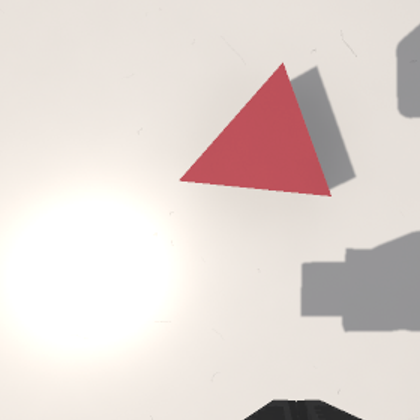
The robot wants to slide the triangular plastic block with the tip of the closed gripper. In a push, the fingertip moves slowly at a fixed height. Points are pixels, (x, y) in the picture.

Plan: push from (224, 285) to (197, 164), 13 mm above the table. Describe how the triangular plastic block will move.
It slides, and turns clockwise by about 40° (seen from above).
